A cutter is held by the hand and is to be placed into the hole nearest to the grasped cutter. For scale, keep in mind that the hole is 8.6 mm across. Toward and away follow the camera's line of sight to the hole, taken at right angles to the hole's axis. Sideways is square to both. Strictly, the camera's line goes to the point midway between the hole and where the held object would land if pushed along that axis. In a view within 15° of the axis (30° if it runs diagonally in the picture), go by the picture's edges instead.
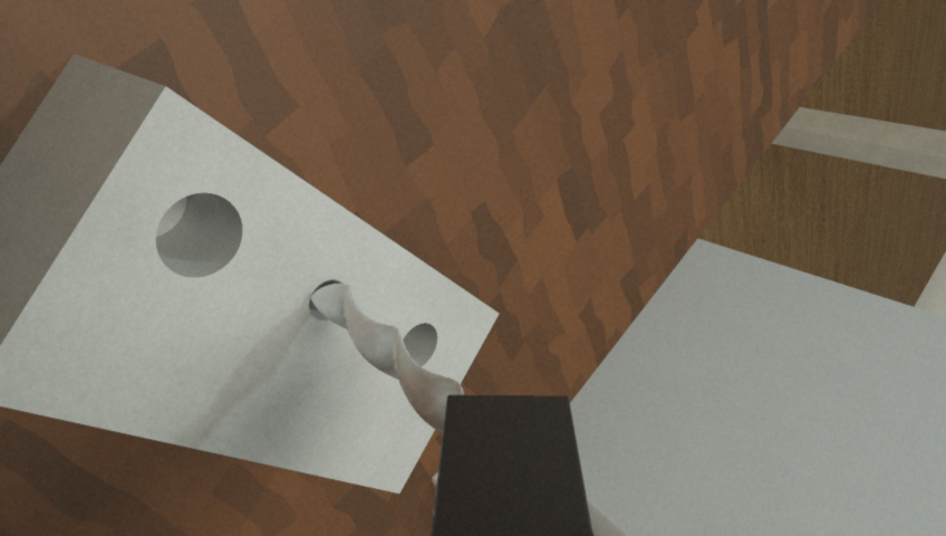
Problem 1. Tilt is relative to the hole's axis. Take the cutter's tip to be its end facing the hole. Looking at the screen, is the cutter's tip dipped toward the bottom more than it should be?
No
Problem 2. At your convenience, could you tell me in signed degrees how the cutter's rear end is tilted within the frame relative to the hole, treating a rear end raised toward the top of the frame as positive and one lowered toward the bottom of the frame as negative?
-7°
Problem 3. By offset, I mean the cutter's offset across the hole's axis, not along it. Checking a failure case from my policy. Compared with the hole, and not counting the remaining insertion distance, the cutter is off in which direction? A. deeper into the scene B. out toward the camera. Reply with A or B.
B
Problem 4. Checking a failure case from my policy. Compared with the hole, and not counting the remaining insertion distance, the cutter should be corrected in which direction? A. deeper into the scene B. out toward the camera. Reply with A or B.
A
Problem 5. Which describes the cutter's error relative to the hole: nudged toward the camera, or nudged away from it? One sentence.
It's nudged toward the camera.
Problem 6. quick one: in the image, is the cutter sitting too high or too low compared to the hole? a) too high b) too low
a
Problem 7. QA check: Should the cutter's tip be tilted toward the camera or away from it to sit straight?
The tip should be tilted 8° toward the camera.
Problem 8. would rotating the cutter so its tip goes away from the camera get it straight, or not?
no
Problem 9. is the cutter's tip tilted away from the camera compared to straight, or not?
yes
